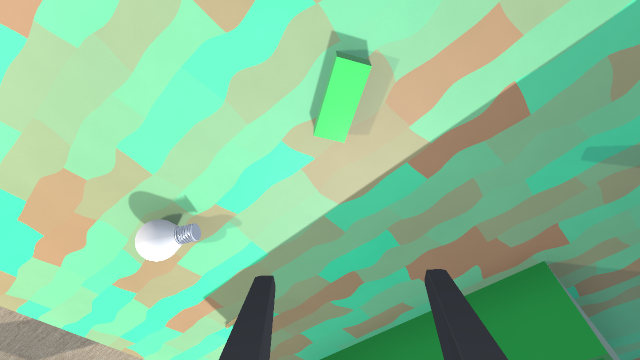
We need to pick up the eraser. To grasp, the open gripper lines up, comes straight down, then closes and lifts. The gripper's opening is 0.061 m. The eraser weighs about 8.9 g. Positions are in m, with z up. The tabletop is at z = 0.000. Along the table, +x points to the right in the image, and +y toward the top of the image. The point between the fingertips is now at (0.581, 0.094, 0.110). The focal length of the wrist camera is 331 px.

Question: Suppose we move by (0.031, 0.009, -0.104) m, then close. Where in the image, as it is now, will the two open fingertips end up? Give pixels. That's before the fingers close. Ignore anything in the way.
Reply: (337, 134) and (432, 130)

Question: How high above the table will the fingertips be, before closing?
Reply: 0.006 m

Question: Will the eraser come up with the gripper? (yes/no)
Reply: no
